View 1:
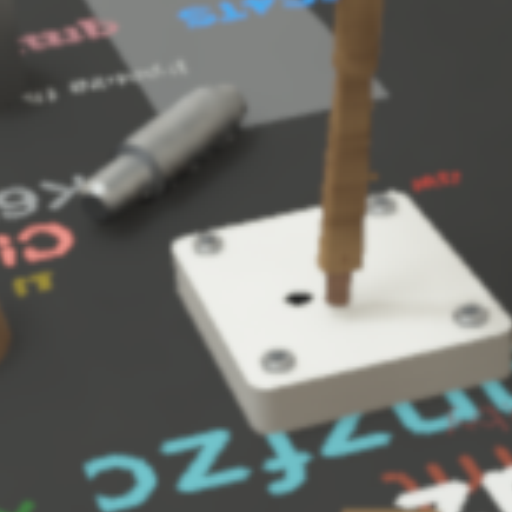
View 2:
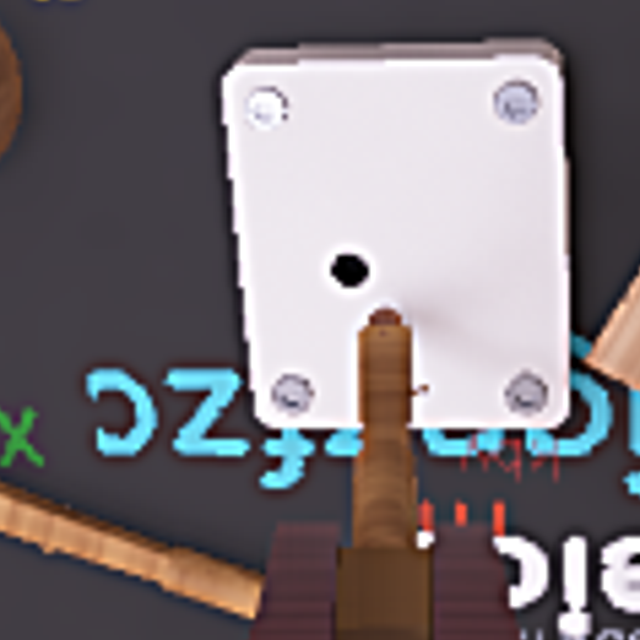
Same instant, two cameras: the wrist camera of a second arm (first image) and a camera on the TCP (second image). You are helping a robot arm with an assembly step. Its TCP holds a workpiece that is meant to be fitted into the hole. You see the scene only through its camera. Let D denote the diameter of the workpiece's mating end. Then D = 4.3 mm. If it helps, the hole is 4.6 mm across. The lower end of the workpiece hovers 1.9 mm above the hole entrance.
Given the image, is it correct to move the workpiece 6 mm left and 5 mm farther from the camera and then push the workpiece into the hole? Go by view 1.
No. Tilt the workpiece's rear end 7° left, pivoting on its leading end. Then make that move, and push it straight in.
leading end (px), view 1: [337, 301]
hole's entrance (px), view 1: [298, 298]
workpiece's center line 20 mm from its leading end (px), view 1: [345, 186]
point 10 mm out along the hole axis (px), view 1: [294, 244]
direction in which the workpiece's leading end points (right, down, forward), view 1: [-0.03, 0.85, 0.53]
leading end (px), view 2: [385, 321]
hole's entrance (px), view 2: [349, 270]
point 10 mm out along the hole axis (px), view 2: [338, 300]
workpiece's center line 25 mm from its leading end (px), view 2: [385, 407]
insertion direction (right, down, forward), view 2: [0.13, -0.41, 0.90]
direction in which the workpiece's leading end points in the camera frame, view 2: [0.00, -0.41, 0.91]
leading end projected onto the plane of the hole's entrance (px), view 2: [386, 315]
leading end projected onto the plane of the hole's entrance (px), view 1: [337, 311]
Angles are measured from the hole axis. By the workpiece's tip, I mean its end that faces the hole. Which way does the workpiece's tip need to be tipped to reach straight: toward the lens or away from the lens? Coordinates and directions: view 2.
Toward the lens, by 2°.
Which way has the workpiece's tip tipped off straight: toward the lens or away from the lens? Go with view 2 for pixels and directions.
Away from the lens, by 2°.
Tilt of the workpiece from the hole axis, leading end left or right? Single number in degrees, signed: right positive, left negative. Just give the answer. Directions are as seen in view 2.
-7
